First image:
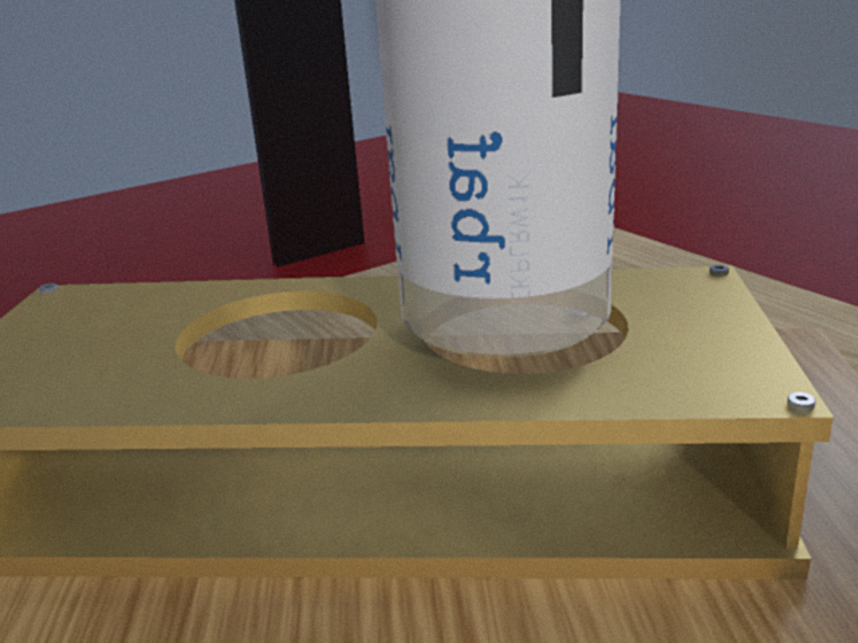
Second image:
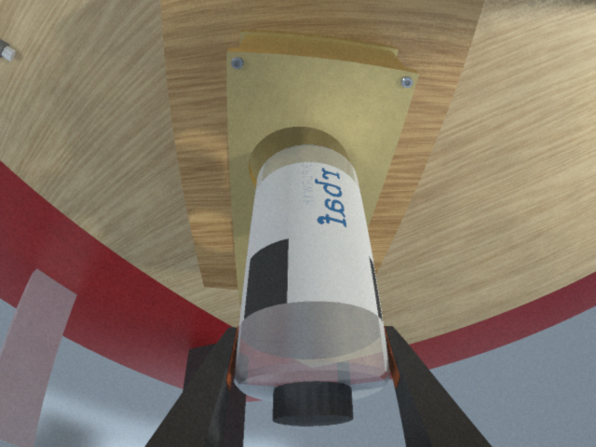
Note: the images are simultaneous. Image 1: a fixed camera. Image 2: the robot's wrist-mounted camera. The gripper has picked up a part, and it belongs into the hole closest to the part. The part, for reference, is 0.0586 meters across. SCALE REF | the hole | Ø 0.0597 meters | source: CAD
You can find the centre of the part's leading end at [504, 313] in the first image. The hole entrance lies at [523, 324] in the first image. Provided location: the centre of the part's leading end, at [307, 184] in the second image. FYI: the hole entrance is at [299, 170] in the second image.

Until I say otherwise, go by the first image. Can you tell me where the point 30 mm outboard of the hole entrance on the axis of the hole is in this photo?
[522, 227]

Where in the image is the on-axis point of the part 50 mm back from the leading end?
[500, 138]

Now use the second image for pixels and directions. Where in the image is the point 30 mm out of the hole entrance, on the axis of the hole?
[299, 205]

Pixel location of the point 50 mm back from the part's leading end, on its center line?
[309, 252]

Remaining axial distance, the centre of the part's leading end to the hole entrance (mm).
6 mm

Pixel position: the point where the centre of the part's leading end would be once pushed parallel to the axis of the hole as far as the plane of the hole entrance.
[307, 177]

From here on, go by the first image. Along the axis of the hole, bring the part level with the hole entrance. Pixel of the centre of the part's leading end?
[505, 332]

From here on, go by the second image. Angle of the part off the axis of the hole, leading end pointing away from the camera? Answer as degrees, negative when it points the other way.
0

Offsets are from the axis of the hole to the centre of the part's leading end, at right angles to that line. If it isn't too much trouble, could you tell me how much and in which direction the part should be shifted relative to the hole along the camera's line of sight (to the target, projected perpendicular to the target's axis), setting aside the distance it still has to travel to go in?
6 mm toward the camera

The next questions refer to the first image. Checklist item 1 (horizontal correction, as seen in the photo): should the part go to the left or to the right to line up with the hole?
Right

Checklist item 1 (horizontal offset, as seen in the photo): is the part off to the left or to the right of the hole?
Left
